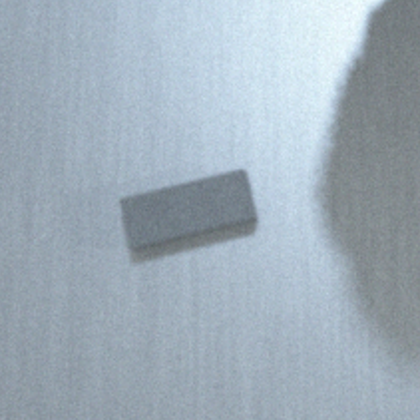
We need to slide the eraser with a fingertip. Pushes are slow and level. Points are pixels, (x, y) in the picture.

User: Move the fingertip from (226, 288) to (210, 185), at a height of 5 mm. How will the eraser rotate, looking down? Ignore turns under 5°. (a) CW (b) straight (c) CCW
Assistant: c
